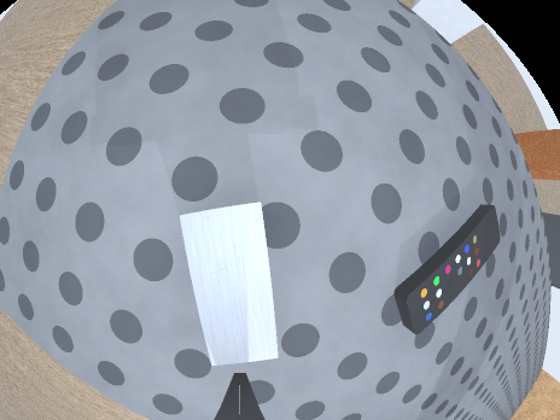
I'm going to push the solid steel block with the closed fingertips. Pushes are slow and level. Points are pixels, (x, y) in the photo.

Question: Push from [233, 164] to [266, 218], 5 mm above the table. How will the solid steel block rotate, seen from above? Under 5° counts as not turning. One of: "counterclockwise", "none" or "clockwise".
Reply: clockwise

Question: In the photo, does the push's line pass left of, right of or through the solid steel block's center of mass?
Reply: Right of it

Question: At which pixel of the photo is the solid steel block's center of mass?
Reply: [233, 287]
